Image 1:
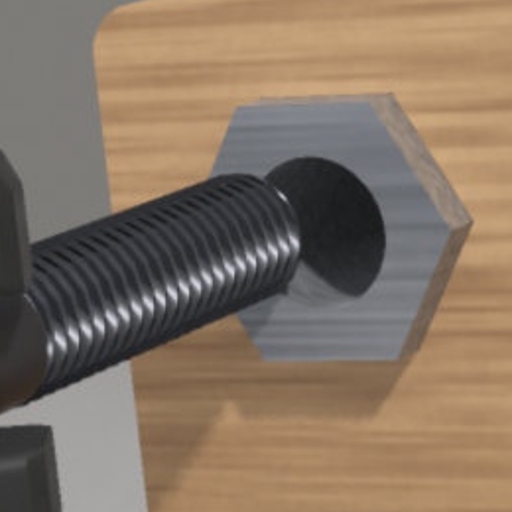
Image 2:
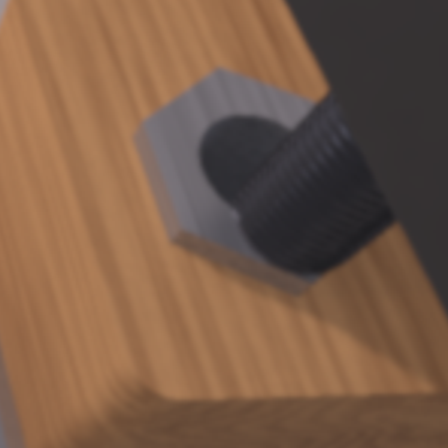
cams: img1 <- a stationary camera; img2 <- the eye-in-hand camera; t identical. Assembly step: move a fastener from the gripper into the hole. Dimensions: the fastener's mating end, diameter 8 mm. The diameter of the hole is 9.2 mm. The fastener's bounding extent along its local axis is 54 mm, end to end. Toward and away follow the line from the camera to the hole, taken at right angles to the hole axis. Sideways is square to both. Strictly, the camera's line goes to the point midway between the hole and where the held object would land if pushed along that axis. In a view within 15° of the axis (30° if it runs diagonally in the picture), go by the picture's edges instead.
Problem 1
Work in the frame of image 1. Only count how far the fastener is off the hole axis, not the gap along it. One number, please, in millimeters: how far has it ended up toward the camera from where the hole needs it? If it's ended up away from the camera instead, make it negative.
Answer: -4 mm
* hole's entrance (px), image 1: (316, 233)
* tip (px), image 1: (247, 235)
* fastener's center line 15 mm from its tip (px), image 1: (115, 288)
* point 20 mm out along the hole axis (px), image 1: (141, 306)
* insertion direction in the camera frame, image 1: [0.41, -0.18, 0.90]
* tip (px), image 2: (288, 225)
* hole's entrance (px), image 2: (262, 168)
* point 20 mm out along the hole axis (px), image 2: (376, 45)
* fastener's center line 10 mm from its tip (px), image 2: (344, 173)
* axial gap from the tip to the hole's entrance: 0 mm
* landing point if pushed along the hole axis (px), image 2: (287, 226)
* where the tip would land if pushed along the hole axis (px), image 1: (248, 234)
